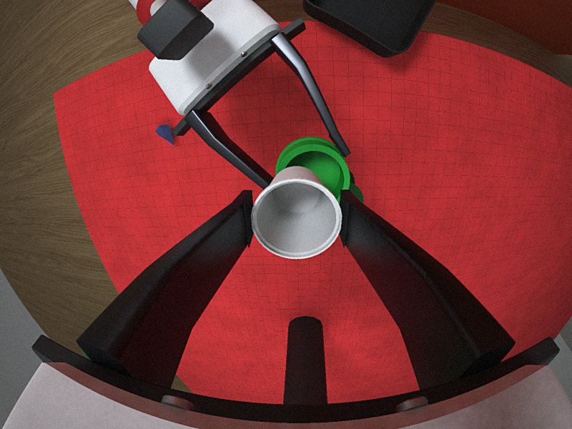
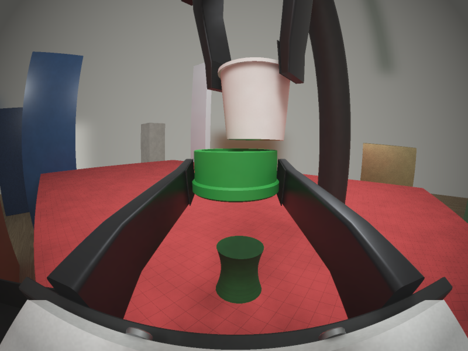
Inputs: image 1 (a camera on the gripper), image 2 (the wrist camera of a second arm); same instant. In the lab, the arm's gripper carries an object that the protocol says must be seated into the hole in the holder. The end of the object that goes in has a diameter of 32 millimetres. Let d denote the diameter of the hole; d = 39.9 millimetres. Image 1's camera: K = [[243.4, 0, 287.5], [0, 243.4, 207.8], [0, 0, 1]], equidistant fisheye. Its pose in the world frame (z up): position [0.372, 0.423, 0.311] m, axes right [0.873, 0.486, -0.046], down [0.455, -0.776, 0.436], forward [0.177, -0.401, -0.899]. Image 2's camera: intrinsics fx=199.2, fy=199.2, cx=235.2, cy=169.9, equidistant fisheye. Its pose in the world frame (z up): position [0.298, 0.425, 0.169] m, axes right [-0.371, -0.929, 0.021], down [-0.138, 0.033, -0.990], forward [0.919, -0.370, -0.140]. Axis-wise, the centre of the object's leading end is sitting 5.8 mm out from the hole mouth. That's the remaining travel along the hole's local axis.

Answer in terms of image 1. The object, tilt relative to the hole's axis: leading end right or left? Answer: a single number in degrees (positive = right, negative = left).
0
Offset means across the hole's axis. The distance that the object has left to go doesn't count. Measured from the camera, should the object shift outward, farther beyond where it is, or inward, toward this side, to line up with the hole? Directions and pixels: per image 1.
Inward
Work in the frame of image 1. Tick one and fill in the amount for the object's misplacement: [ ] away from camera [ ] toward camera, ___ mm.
Away from camera, 3 mm
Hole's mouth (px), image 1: (313,181)
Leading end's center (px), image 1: (296,190)
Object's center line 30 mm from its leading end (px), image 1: (296,213)
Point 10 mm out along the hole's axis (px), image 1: (314,186)
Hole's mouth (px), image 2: (235,149)
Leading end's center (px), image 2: (255,139)
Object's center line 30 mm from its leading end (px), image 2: (255,88)
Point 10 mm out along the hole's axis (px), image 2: (235,132)
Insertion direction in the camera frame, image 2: [0.00, 0.99, 0.14]
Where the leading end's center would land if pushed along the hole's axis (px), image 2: (255,150)
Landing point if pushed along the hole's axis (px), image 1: (296,187)
